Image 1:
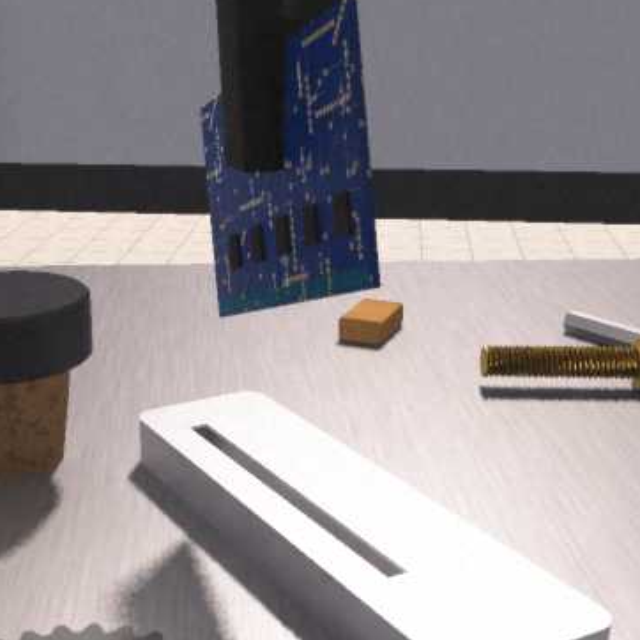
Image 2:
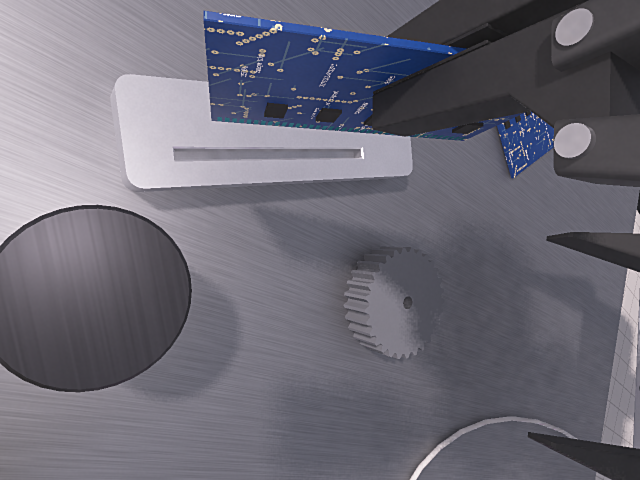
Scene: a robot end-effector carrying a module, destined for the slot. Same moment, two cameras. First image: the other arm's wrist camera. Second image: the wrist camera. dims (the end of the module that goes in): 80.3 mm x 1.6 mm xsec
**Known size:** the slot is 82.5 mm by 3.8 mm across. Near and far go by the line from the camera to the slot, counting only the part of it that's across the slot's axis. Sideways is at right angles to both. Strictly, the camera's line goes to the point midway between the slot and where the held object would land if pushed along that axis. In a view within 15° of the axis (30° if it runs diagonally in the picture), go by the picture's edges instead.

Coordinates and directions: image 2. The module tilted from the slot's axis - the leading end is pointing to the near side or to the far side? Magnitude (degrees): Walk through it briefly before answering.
Leading end at [347, 129]
30 mm back along its center line: [387, 90]
If it were straight, that would be at [423, 101]
The difference has a component of 25.5 px to the near side
At about 2.9 px/mm, that's 25.5 / 2.9 = 8.8 mm
Its back end leans asin(8.8 / 30) = 17° that way, so its leading end points to the far side
Final answer: far side, 17°
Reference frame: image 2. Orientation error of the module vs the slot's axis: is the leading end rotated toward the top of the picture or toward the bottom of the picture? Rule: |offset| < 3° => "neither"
down
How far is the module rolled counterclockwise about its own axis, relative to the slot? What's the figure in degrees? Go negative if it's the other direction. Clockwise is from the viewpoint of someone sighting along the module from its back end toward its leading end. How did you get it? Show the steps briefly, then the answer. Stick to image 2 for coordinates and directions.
Across its leading end, its midline runs from [218, 118] to [458, 138]
Matched to the slot, that would run from [219, 137] to [457, 122]
So it's rolled about 8° clockwise
Final answer: -8
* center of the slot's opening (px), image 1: [284, 489]
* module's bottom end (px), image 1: [286, 305]
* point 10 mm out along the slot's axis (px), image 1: [284, 448]
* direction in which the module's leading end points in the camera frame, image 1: [0.09, 0.99, 0.05]
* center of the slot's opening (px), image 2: [282, 153]
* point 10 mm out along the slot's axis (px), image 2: [295, 148]
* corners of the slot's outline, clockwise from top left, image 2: [174, 148], [361, 148], [362, 157], [175, 159]
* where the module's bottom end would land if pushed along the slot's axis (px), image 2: [281, 153]
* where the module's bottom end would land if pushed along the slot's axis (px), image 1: [283, 489]
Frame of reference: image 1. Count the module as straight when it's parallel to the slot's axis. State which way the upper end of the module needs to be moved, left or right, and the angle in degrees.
Right, 6 degrees
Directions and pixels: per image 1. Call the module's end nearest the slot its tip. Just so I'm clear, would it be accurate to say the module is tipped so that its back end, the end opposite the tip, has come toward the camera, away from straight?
No
